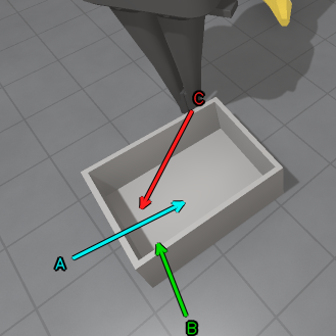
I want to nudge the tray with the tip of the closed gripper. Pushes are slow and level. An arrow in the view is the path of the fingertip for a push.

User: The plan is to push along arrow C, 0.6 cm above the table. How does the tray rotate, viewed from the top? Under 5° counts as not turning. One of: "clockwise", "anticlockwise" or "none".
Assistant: anticlockwise
